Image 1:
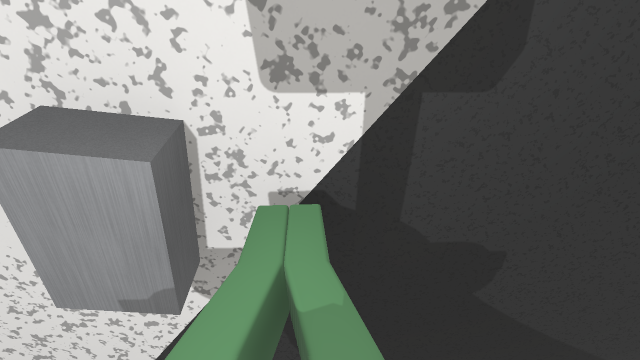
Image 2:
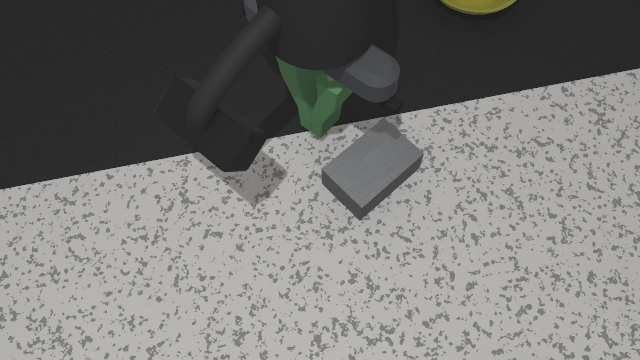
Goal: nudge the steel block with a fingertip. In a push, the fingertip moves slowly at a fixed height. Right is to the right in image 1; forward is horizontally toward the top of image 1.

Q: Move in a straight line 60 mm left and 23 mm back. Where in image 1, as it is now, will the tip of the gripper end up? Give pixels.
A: (131, 279)

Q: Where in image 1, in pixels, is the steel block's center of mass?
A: (116, 219)

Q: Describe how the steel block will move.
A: It slides, and turns clockwise by about 40° (seen from above).

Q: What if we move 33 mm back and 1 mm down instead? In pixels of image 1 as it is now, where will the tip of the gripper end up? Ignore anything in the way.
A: (295, 292)

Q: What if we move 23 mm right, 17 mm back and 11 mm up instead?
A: (362, 292)
